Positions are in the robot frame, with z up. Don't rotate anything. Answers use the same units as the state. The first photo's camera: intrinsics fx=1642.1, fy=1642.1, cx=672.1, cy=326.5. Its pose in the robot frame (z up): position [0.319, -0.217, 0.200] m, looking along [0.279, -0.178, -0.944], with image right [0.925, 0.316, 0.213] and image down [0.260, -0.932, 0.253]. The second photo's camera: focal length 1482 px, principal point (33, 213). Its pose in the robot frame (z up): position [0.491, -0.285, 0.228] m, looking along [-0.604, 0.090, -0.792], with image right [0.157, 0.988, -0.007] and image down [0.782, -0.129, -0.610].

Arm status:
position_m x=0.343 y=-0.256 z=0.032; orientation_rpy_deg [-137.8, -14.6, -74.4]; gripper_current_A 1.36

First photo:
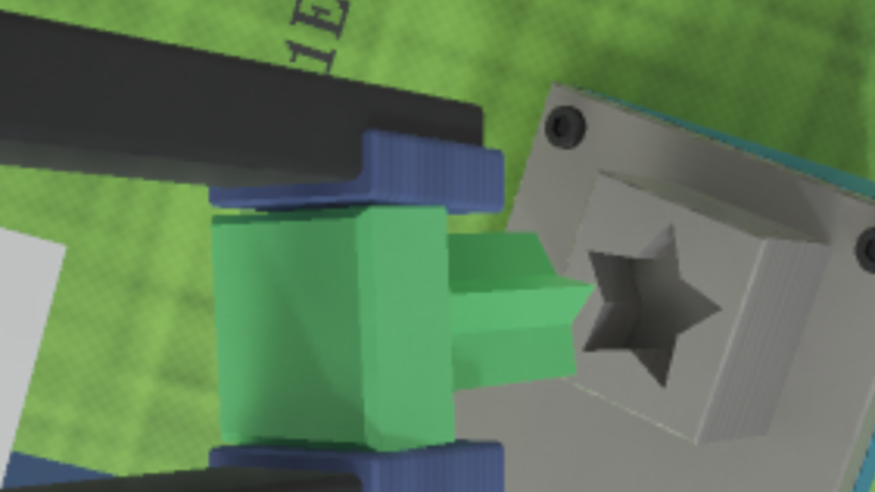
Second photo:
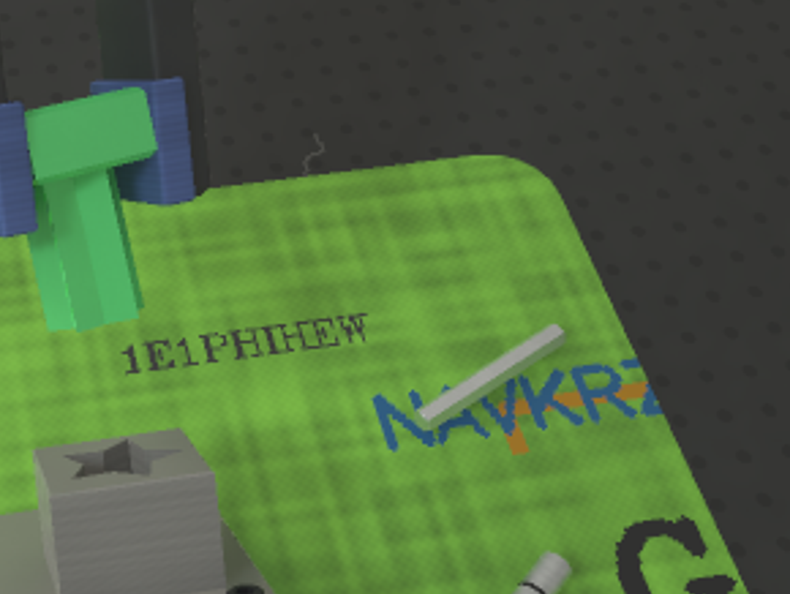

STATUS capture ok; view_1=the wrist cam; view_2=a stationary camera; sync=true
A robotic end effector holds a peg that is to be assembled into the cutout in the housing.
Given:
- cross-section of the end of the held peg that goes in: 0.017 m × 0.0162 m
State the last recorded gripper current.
1.36 A
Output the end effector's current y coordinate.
-0.256 m
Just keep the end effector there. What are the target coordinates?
x=0.343 y=-0.256 z=0.032
